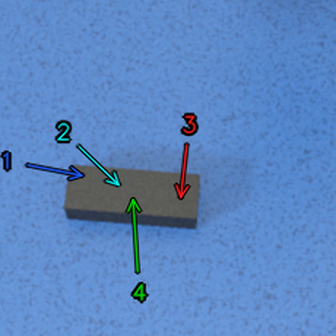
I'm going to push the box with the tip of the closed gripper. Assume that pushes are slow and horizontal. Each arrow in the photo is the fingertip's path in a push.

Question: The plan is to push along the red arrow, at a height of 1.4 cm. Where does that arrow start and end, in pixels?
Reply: From (186, 144) to (180, 197)

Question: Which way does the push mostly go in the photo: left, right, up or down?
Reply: down

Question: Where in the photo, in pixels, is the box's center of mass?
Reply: (133, 197)

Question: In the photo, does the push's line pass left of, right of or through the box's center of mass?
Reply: Right of it

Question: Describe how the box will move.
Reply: It slides, and turns clockwise by about 25° (seen from above).
